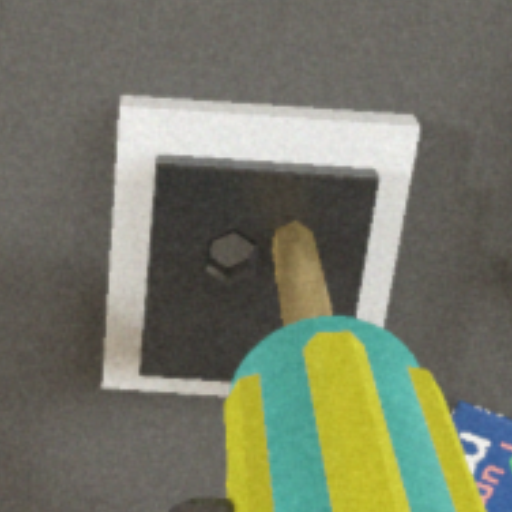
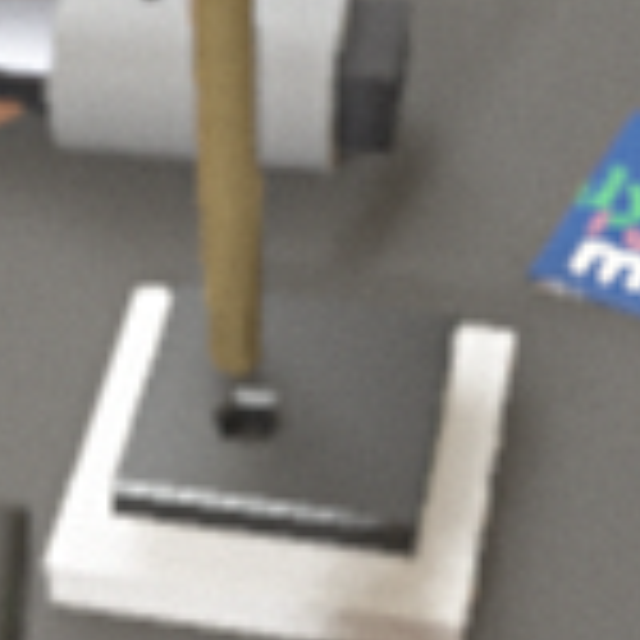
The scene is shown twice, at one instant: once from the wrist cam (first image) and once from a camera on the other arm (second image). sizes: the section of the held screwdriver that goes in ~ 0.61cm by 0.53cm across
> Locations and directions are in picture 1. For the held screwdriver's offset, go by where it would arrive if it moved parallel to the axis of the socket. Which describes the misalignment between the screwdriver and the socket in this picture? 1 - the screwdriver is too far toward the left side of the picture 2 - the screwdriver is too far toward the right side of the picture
2

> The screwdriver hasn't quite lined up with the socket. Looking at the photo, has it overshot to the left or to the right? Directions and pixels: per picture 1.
It has overshot to the right.

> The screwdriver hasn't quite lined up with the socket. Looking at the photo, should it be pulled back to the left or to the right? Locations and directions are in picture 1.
It should be pulled back to the left.

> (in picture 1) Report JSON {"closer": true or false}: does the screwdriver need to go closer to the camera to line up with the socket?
{"closer": false}
